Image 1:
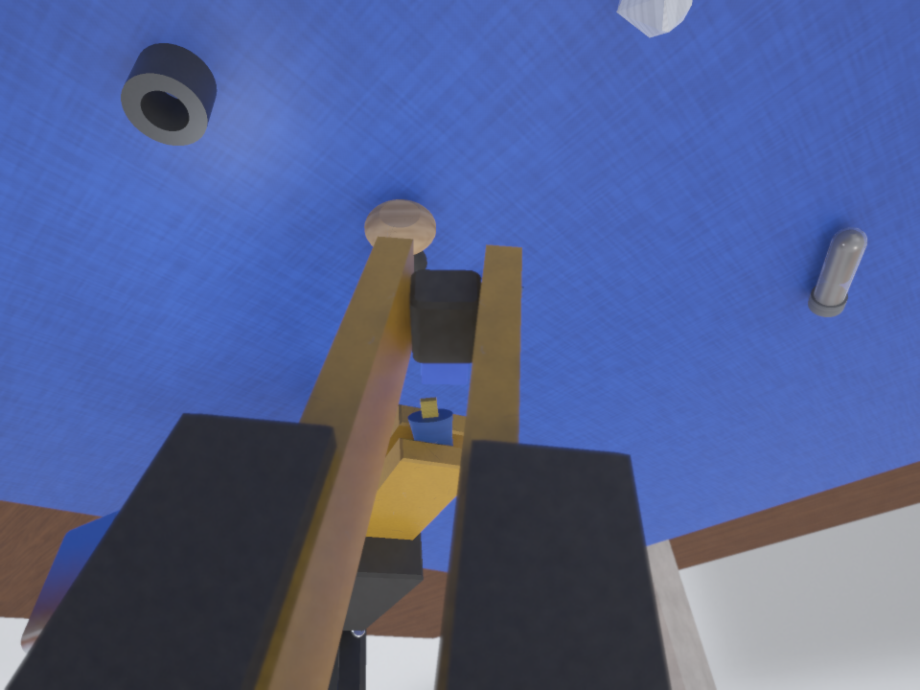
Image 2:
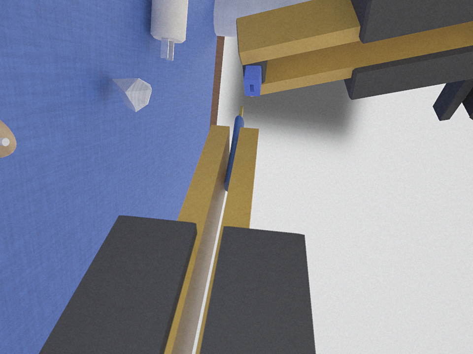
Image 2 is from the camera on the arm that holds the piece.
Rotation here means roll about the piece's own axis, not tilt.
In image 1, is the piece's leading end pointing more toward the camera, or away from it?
Toward
